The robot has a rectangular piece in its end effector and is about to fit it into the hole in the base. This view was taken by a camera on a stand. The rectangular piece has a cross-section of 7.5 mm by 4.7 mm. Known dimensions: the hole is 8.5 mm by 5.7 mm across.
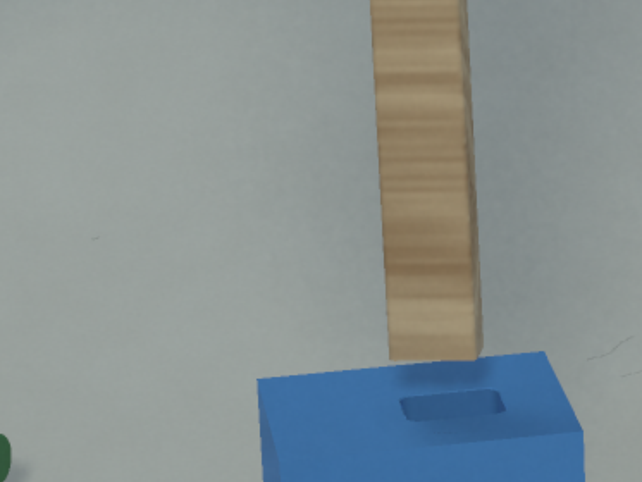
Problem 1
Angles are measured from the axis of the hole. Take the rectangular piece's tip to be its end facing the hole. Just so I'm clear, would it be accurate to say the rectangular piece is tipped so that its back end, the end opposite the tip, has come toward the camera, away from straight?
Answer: No
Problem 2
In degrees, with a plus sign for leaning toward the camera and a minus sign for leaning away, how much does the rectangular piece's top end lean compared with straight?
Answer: -5°
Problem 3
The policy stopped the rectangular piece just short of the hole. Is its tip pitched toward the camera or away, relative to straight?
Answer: Its tip is pitched toward the camera.
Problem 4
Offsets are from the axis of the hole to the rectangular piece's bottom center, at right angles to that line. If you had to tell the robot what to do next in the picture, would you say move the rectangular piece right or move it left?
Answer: I'd say move it right.
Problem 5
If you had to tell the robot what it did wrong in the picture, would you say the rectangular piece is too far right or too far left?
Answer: I'd say it's too far left.
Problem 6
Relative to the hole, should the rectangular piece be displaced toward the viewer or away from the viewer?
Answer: Away from the viewer
